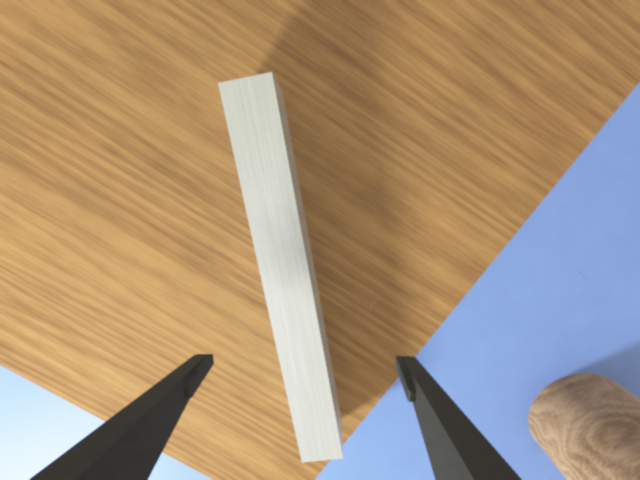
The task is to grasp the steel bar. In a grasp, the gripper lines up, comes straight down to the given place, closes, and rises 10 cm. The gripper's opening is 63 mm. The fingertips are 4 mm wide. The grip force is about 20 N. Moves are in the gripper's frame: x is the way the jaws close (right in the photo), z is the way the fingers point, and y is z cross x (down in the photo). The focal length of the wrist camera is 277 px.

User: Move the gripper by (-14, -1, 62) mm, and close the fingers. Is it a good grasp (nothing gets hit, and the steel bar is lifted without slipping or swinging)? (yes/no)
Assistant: yes

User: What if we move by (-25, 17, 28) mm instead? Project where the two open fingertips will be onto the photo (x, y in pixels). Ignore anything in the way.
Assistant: (190, 353) and (325, 355)
